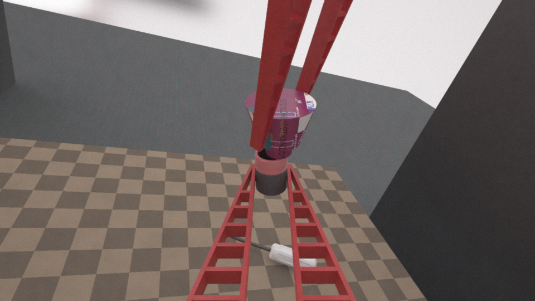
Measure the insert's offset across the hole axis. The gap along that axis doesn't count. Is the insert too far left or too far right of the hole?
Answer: right

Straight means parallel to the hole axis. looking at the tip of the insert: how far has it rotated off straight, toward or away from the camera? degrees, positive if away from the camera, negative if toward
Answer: +4°

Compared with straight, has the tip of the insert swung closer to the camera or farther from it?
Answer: farther
